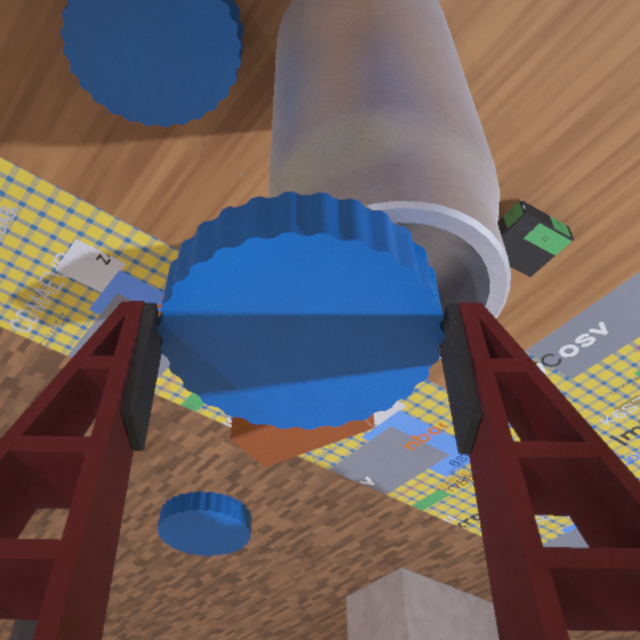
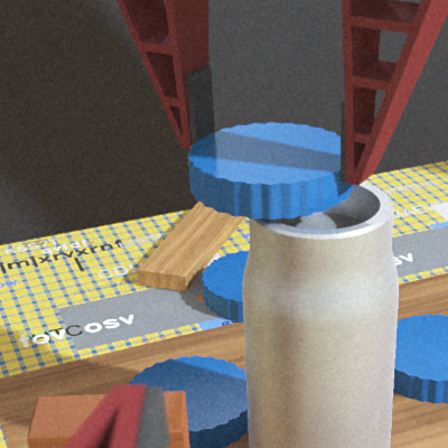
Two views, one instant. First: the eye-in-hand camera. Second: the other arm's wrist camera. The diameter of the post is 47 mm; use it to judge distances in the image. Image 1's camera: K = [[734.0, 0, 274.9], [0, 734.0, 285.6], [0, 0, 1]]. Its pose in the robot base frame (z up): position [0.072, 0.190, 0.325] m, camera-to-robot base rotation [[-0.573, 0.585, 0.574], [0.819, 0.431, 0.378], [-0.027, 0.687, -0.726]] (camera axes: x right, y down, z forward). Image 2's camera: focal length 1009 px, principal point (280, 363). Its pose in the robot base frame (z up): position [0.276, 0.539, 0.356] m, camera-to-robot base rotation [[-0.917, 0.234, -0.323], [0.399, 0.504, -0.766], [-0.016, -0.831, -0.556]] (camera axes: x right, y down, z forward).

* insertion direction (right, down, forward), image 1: [0.03, -0.69, 0.73]
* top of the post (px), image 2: (320, 203)
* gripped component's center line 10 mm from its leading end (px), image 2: (271, 156)
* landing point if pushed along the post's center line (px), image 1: (300, 293)
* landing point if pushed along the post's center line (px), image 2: (272, 191)
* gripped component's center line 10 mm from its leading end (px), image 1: (300, 337)
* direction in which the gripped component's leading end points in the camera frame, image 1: [0.03, -0.68, 0.73]
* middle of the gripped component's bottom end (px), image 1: (300, 301)
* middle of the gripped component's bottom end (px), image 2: (271, 184)
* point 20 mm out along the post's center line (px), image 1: (402, 372)

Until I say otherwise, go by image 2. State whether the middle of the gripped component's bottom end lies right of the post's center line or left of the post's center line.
left

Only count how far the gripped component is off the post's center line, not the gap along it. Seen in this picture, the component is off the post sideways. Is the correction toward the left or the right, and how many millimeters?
Toward the right, 16 mm
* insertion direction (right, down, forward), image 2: [0.02, 0.83, 0.56]
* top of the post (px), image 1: (393, 296)

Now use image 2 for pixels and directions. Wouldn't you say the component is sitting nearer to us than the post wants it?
No

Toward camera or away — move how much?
10 mm toward the camera.
